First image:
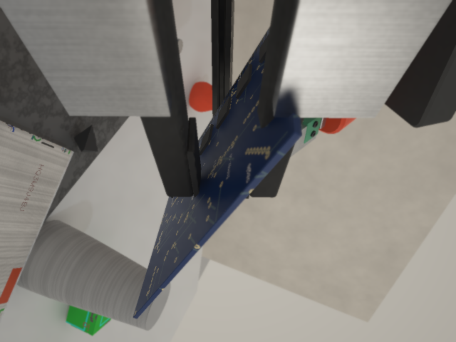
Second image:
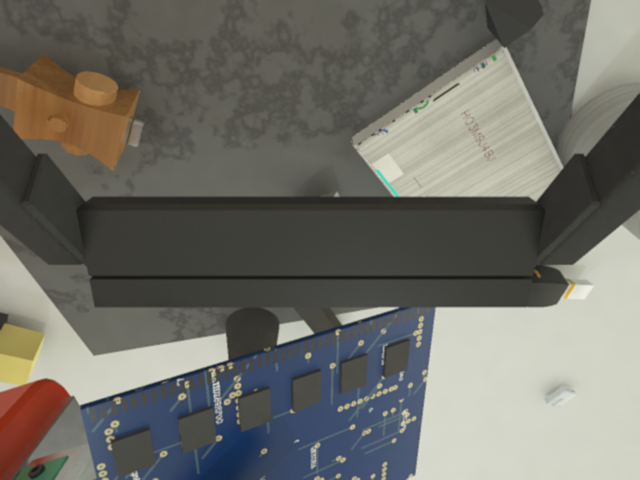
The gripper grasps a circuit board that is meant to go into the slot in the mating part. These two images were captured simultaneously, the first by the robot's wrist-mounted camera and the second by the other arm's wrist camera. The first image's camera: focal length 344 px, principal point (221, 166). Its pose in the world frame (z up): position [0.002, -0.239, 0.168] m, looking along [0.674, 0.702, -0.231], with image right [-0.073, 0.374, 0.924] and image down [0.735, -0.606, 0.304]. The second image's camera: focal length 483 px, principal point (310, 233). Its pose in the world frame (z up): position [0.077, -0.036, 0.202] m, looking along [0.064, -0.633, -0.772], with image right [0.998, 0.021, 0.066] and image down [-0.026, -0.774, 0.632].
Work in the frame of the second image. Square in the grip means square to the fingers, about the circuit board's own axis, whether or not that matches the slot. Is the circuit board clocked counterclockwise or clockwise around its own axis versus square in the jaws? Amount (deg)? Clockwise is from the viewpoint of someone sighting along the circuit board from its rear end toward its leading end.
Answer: clockwise, 28°
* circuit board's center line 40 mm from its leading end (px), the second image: (289, 465)
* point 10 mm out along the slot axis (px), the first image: (218, 119)
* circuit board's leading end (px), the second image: (287, 343)
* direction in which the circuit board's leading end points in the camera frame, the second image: [0.00, -0.92, -0.40]
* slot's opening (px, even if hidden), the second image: (310, 299)
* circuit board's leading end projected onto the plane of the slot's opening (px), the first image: (221, 95)
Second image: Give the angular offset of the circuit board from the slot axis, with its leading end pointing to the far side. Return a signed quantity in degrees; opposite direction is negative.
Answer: -1
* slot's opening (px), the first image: (220, 106)
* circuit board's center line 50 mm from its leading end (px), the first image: (200, 203)
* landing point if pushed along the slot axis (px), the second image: (286, 300)
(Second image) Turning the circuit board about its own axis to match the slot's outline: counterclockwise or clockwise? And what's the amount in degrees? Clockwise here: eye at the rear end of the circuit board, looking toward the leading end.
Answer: counterclockwise, 28°
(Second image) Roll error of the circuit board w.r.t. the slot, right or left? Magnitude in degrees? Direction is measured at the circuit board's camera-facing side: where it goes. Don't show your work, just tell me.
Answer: right, 28°
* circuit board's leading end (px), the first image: (219, 110)
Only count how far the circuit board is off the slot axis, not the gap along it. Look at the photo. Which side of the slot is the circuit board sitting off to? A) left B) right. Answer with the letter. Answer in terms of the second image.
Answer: A
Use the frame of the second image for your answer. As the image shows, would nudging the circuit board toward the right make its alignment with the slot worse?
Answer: No
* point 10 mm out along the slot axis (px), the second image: (310, 336)
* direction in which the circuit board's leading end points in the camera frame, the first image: [0.11, -0.67, 0.74]
